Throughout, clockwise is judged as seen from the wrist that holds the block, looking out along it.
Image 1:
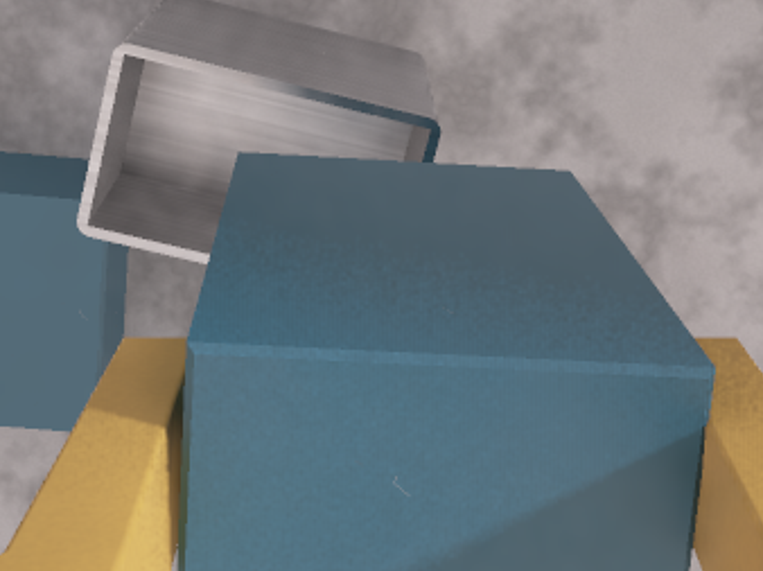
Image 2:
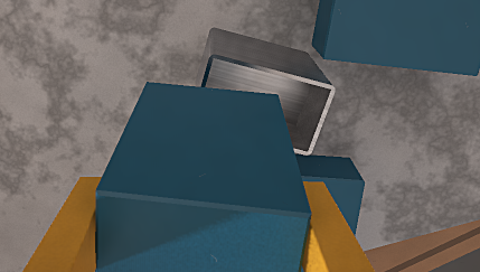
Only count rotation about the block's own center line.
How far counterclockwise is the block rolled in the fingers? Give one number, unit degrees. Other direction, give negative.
-4
